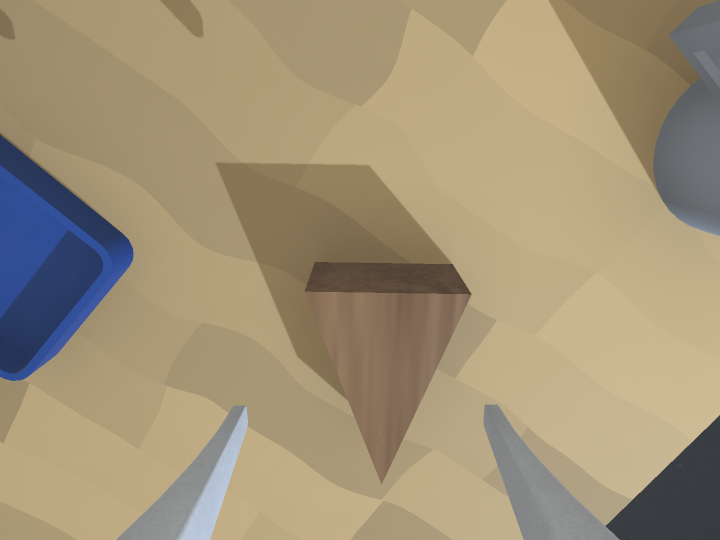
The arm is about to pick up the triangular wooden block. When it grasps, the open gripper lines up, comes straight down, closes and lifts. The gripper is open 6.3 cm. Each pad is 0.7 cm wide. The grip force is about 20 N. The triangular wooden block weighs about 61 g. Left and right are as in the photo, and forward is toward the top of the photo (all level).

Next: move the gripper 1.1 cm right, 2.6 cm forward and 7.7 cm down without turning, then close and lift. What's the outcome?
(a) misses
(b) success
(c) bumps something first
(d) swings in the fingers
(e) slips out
a

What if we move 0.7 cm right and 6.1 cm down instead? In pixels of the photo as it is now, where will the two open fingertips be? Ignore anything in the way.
(301, 323) and (463, 322)

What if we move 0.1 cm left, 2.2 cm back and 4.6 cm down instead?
(276, 395) and (445, 394)
